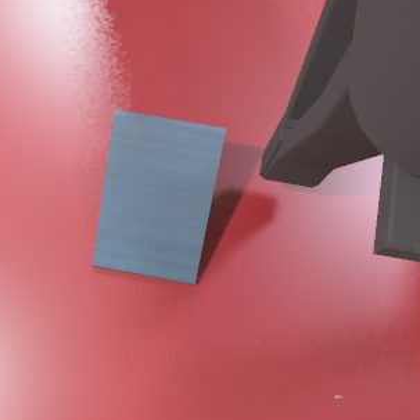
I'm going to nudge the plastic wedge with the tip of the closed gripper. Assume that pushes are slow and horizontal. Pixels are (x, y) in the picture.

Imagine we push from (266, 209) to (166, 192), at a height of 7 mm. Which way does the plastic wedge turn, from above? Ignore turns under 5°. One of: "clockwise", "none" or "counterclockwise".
none
